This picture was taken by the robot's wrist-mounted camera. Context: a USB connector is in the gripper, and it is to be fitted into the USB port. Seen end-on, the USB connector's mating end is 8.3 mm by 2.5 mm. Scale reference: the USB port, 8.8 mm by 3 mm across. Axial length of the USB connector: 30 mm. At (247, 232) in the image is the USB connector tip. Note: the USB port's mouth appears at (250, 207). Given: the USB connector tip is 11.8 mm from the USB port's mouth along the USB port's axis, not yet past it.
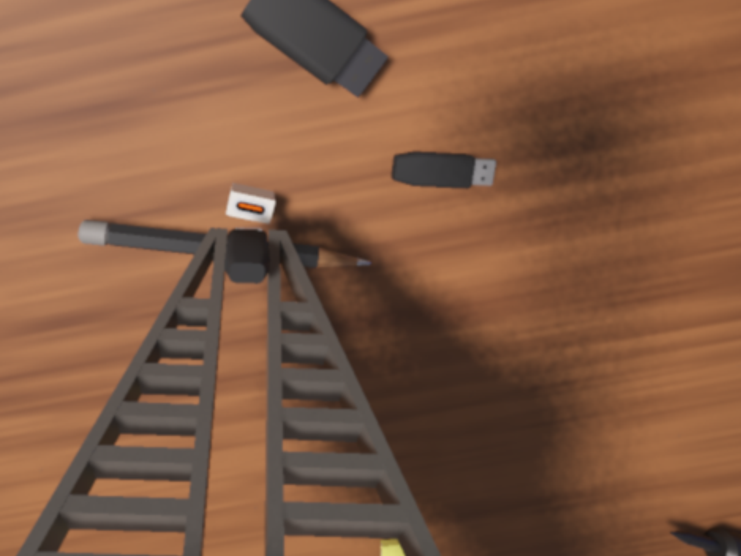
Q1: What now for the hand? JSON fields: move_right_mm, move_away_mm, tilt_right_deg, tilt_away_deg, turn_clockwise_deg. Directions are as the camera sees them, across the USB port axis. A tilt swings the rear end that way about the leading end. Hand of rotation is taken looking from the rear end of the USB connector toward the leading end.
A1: {"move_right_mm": 0.6, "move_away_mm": -3.3, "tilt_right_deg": 0, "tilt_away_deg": 2, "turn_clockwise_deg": 10}
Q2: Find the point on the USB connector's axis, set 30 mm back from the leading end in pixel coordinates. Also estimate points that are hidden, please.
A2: (246, 273)
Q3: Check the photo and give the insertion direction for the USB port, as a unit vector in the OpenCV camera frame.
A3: [-0.02, -0.27, 0.96]
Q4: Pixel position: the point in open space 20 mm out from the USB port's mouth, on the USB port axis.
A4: (250, 230)
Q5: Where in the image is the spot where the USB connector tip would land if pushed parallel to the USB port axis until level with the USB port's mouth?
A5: (248, 218)
